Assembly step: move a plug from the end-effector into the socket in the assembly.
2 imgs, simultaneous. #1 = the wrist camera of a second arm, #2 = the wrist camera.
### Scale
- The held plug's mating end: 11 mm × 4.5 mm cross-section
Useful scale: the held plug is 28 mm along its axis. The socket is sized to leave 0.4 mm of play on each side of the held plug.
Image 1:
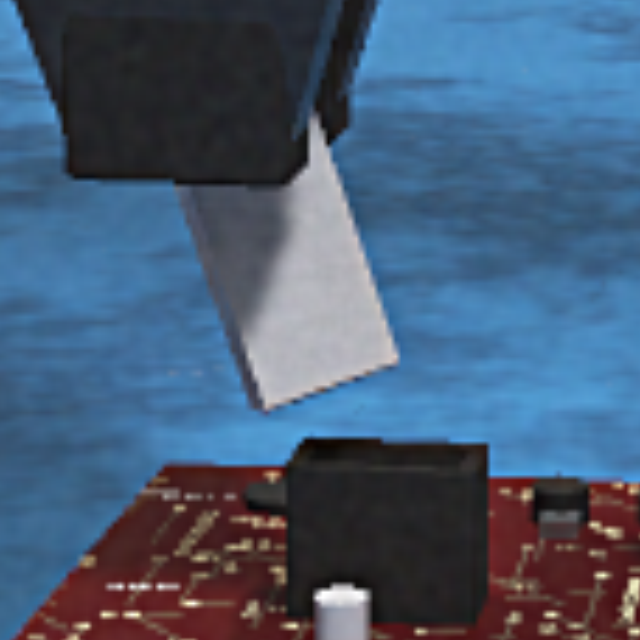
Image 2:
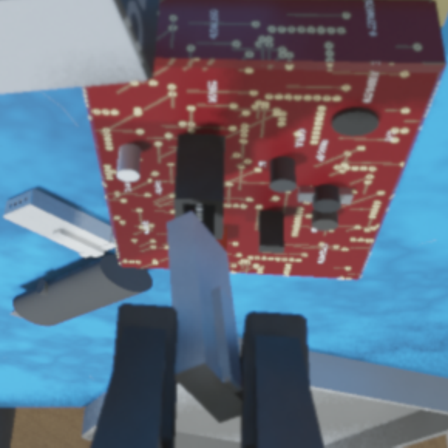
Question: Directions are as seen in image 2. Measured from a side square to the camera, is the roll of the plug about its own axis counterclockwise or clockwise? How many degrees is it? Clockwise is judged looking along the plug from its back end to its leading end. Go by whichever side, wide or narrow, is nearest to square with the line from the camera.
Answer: 26.5° counterclockwise
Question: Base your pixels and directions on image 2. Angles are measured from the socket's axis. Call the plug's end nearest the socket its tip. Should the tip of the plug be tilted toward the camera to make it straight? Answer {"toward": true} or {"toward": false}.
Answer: {"toward": true}
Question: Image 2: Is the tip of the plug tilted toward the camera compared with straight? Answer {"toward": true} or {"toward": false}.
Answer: {"toward": false}
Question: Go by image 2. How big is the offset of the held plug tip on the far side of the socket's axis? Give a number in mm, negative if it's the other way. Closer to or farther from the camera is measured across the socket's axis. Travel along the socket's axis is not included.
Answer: -4.7
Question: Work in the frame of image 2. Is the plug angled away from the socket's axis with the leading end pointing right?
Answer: no
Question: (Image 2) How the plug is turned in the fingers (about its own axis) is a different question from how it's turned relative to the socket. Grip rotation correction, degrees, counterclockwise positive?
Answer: -30.7°
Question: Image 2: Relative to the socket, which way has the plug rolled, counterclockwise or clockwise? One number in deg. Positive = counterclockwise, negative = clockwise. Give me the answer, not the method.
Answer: 29.7
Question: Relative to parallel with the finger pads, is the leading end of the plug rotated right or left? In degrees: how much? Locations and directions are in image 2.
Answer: 5.8° left
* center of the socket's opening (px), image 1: (388, 455)
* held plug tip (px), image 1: (326, 388)
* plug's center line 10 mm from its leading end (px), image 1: (284, 263)
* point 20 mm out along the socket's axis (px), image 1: (386, 199)
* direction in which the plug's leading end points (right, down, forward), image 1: [0.30, 0.94, 0.13]
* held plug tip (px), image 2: (197, 236)
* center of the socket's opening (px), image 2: (199, 220)
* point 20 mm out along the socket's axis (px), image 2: (194, 339)
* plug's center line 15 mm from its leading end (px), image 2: (204, 313)
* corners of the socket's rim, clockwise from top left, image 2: (182, 203), (215, 204), (214, 235), (183, 234)
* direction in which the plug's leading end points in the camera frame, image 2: [0.03, -0.57, 0.82]
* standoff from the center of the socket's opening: 5.2 mm
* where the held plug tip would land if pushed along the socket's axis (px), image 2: (198, 207)
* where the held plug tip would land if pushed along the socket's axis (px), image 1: (327, 452)
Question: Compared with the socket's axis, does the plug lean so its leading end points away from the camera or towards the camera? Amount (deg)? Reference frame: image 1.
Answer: 9.9° towards
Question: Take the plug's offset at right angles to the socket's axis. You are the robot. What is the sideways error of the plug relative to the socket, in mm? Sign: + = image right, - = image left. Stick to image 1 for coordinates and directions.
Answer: -4.6 mm
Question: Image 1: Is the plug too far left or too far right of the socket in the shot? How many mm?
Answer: Left, 4.6 mm
